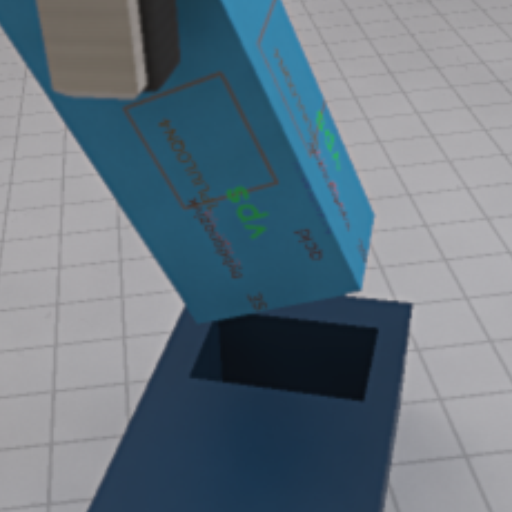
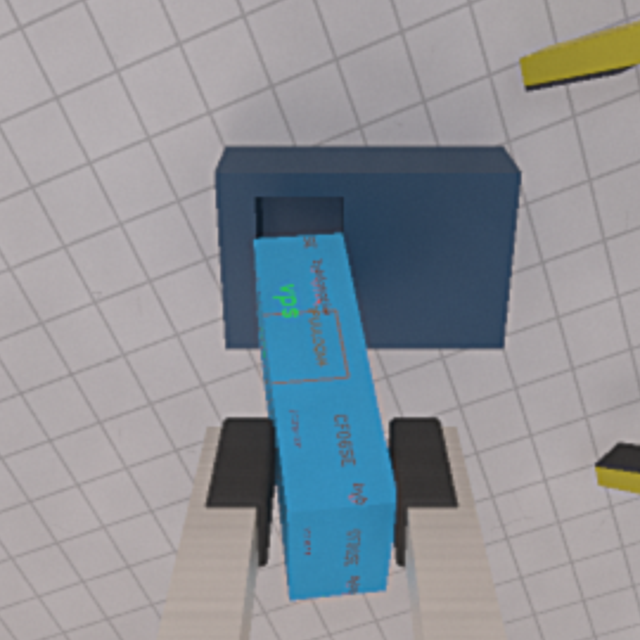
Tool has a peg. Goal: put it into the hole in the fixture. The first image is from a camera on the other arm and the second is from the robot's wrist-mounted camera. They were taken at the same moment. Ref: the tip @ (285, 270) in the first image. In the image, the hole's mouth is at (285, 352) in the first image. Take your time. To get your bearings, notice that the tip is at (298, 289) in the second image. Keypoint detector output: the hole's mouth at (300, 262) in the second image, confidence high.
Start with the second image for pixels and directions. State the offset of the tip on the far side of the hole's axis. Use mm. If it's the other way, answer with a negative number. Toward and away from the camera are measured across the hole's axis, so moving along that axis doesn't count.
0.0
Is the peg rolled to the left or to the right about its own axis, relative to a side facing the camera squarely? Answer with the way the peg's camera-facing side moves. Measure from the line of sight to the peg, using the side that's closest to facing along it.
Right
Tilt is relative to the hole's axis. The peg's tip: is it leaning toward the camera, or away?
toward
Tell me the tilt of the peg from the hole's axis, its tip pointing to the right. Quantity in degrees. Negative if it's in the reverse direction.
-9
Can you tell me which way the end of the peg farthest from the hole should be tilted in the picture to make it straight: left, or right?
Left
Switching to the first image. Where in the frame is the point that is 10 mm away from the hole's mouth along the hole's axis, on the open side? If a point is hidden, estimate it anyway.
(285, 308)
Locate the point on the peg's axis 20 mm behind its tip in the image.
(233, 175)
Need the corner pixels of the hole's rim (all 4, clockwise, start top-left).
(217, 309), (379, 328), (364, 401), (188, 377)
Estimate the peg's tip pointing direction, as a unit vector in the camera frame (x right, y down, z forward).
[0.47, 0.65, 0.60]
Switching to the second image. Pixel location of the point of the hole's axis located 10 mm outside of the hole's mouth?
(299, 276)
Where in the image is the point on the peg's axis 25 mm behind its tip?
(311, 373)
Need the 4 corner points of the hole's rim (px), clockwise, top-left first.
(254, 196), (343, 196), (342, 323), (260, 323)
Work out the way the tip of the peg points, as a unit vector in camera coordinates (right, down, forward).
[-0.13, -0.80, 0.59]
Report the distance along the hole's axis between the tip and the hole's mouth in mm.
18.0 mm
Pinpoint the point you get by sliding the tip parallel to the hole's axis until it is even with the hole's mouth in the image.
(300, 262)
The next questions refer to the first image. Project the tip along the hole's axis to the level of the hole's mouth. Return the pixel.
(285, 352)
